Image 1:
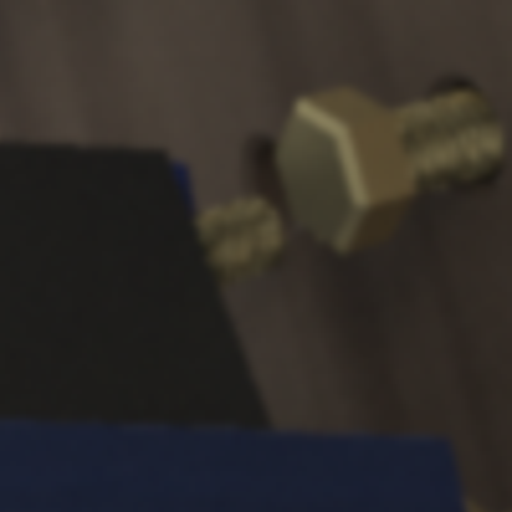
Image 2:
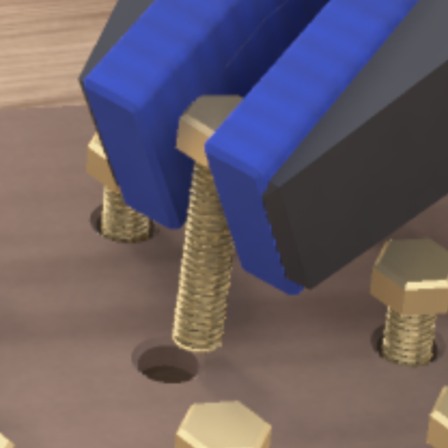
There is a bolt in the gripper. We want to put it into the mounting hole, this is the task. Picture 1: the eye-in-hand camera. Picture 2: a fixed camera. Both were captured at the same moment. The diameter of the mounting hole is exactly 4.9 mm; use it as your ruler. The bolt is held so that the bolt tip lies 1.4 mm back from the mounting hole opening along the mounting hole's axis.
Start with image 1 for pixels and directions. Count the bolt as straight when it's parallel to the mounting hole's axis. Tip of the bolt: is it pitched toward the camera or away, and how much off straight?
Away, 6°

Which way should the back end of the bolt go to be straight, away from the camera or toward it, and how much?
Away from the camera, 6 degrees.
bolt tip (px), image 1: (263, 232)
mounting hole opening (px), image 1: (270, 186)
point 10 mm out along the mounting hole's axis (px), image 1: (105, 233)
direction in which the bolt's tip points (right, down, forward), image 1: [0.84, -0.30, 0.46]
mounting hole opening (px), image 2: (169, 359)
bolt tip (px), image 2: (196, 340)
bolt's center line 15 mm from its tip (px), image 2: (218, 174)
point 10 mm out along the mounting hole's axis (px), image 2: (177, 257)
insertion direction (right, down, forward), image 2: [-0.04, 0.82, 0.57]
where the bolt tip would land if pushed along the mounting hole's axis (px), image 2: (195, 354)
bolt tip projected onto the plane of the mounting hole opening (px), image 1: (285, 226)

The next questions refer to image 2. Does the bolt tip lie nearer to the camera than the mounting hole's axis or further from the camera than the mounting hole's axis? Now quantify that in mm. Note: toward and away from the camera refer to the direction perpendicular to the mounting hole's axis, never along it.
1.0 mm further

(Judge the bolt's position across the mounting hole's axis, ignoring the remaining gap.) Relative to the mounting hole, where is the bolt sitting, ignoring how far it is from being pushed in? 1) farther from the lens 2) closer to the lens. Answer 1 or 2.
1

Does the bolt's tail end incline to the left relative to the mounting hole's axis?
no
